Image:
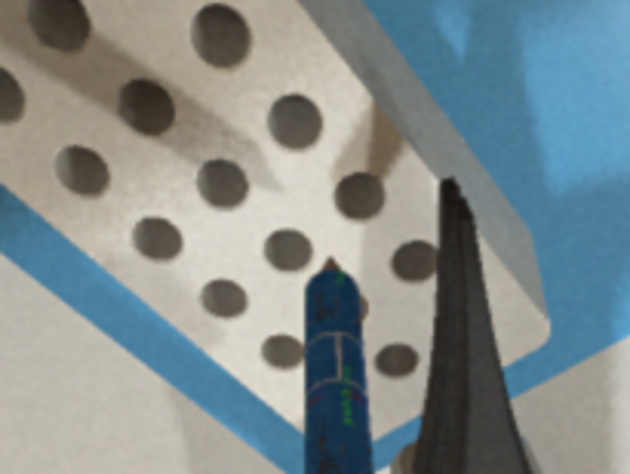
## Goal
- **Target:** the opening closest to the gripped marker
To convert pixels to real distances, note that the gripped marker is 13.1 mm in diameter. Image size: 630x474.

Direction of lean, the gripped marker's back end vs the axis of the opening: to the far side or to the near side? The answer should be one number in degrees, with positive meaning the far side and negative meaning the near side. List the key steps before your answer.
Leading end at [330, 258]
50 mm back along its center line: [335, 374]
If it were straight, that would be at [327, 398]
The difference has a component of 22.8 px to the near side
At about 3.54 px/mm, that's 22.8 / 3.54 = 6.4 mm
Its back end leans asin(6.4 / 50) = 7° that way, so its leading end points to the far side
Answer: -7

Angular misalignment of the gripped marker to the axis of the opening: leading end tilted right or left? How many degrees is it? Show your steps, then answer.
Leading end at [330, 258]
50 mm back along its center line: [335, 374]
If it were straight, that would be at [327, 398]
The difference has a component of 7.9 px right
At about 4.7 px/mm, that's 7.9 / 4.7 = 1.7 mm
Its back end leans asin(1.7 / 50) = 2° that way, so its leading end points left
Answer: Left, 2°

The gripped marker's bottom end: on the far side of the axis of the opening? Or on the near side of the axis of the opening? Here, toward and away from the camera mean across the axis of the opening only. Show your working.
Leading end at [330, 258], opening at [359, 198]
Gap along the axis ≈ 20.1 mm
Pushed straight in, it lands at [331, 212]
Its miss has a component of 13.8 px to the far side
Scale that way ≈ 3.53 px/mm
Offset = 13.8 / 3.53 = 3.9 mm
Answer: Far side

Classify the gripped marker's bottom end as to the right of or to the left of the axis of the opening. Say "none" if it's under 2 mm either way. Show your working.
Leading end at [330, 258], opening at [359, 198]
Gap along the axis ≈ 20.1 mm
Pushed straight in, it lands at [331, 212]
Its miss has a component of 28.2 px left
Scale that way ≈ 3.84 px/mm
Offset = 28.2 / 3.84 = 7.3 mm
Answer: Left
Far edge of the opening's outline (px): [359, 222]
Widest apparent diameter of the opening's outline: 52 px
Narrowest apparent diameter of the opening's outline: 48 px
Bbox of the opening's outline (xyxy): [333, 173, 385, 222]
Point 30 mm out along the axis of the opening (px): [360, 269]
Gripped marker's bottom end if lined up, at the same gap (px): [360, 244]
